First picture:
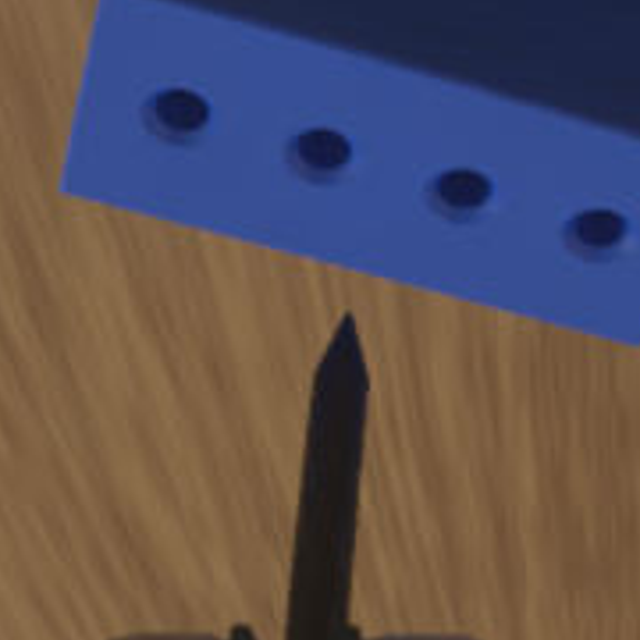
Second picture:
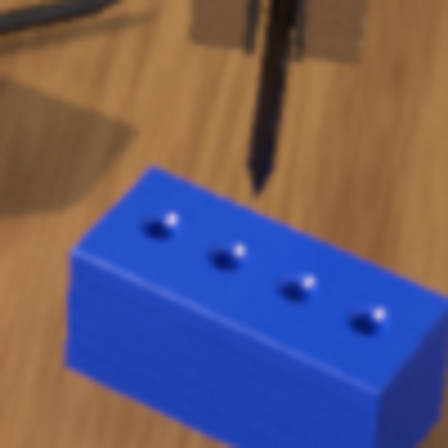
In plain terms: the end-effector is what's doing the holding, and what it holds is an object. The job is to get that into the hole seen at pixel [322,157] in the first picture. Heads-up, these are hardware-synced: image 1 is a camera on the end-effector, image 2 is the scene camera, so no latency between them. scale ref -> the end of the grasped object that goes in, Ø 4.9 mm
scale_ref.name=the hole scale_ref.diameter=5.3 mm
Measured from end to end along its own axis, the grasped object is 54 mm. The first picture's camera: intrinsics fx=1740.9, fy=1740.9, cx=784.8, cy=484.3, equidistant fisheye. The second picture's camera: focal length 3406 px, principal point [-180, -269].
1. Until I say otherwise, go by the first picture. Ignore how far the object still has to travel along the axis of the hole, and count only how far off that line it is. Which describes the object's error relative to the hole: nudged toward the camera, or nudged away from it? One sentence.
It's nudged away from the camera.
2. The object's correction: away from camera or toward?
Toward the camera.
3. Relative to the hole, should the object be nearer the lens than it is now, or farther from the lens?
Nearer
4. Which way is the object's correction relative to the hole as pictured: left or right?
Left
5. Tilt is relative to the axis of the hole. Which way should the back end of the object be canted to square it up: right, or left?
It should be canted left.
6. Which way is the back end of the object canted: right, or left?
It's canted right.
